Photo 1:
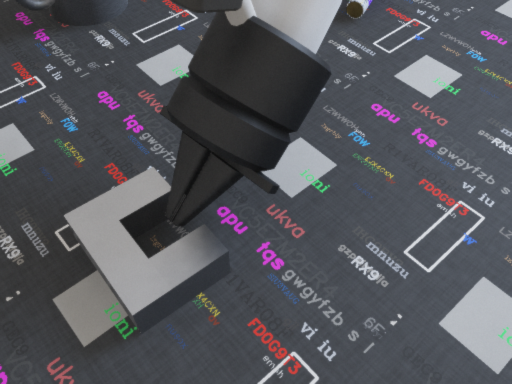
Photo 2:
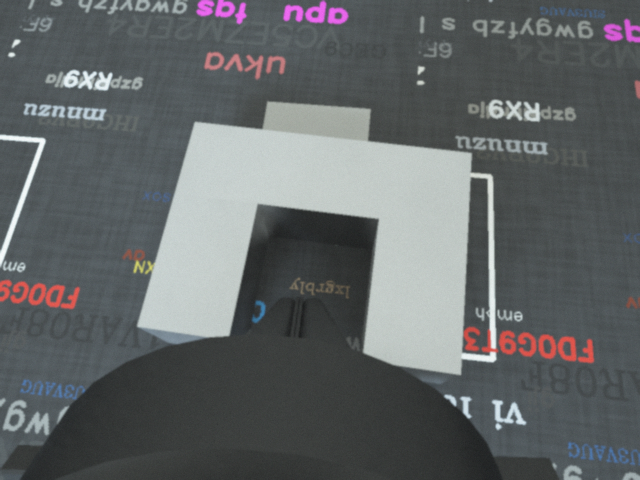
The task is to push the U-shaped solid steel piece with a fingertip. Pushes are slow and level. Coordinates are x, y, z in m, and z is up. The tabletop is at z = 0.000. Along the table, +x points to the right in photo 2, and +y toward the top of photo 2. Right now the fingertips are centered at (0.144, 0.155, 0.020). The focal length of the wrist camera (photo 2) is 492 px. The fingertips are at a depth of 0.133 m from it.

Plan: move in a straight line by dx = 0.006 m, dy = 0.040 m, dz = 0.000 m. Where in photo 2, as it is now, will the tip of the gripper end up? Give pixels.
(321, 178)

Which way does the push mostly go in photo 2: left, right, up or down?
up

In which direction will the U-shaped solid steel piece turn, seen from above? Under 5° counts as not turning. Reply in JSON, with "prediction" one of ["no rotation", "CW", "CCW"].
{"prediction": "no rotation"}

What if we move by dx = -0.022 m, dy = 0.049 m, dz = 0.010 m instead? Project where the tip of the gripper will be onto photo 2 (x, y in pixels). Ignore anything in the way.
(222, 134)

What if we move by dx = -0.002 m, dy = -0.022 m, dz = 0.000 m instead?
(291, 396)

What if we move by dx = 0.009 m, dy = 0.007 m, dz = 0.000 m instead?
(332, 283)

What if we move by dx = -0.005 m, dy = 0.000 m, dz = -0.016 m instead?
(286, 321)

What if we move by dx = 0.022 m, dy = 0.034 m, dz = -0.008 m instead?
(376, 205)

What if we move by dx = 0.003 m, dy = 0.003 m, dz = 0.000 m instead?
(309, 299)
